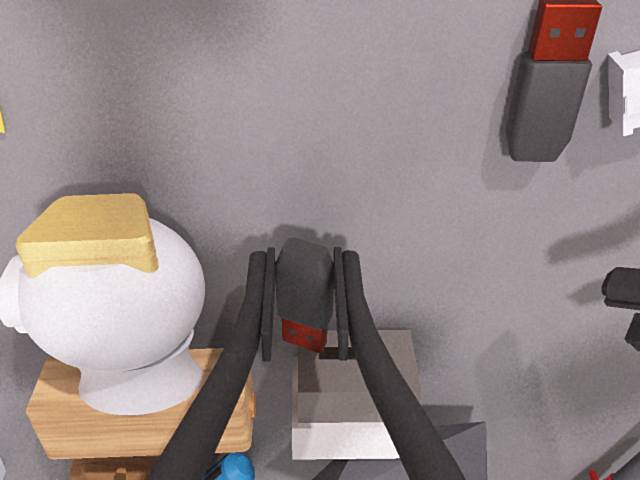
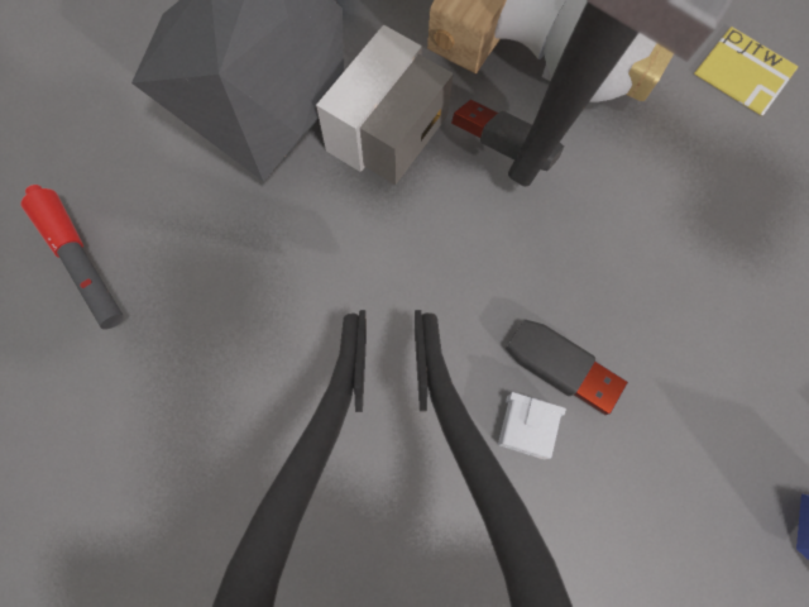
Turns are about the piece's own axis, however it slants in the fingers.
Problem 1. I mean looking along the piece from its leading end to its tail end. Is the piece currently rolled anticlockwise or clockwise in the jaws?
anticlockwise
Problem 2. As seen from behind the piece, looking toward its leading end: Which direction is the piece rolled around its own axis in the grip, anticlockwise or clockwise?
clockwise
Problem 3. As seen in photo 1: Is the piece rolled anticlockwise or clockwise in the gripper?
clockwise
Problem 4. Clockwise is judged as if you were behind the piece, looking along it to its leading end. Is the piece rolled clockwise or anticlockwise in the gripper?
clockwise
